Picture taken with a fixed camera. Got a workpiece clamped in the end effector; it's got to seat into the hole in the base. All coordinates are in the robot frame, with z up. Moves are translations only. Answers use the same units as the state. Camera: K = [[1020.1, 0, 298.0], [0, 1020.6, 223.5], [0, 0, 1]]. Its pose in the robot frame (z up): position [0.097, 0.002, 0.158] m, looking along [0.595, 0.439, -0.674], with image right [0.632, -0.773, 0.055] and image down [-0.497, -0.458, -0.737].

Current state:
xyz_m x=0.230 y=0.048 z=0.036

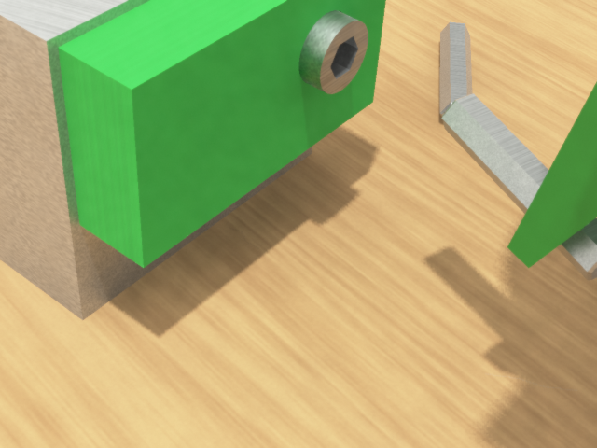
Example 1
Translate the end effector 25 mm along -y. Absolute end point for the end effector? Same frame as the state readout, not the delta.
x=0.230 y=0.023 z=0.036
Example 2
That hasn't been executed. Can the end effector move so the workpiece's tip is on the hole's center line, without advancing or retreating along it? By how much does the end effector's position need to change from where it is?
x=-0.003 y=0.000 z=0.002
